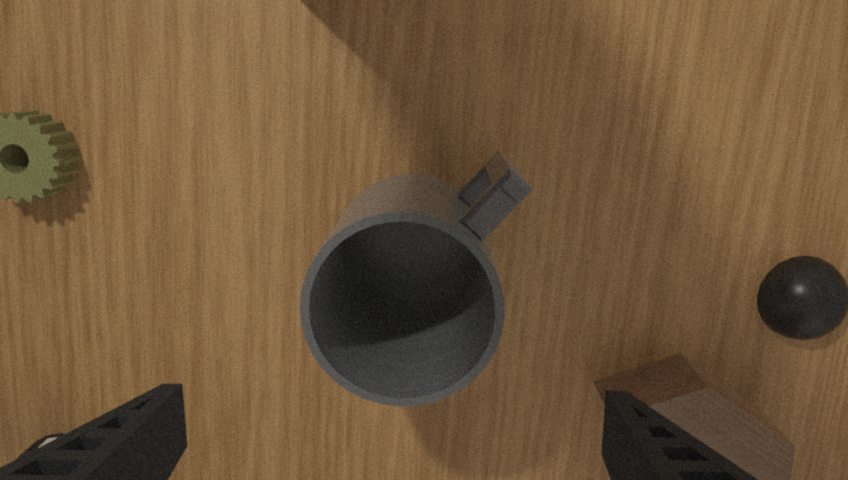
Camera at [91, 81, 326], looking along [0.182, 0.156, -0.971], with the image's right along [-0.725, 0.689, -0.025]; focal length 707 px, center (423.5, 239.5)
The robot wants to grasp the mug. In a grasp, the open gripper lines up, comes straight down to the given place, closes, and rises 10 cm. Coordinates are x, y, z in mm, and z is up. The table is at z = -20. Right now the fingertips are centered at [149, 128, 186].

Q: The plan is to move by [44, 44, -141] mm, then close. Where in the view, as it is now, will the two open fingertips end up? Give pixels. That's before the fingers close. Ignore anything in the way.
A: [308, 391] and [518, 394]

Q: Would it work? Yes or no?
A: No
